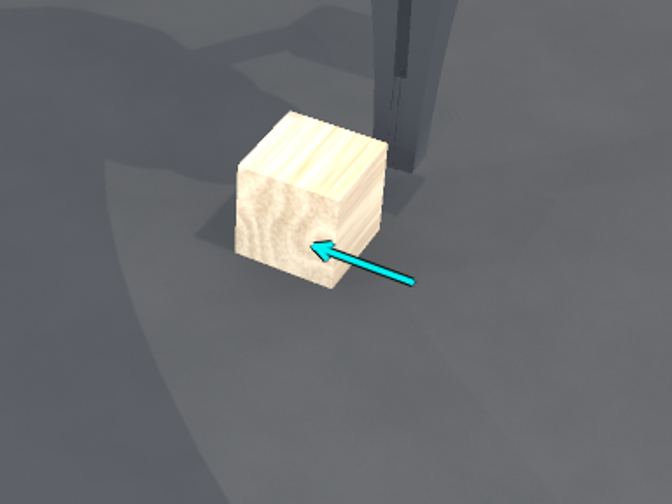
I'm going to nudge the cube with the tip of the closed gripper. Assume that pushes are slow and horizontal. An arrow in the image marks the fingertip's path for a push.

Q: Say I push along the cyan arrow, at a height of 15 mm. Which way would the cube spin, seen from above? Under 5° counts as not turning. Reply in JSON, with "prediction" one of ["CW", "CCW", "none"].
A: {"prediction": "CW"}
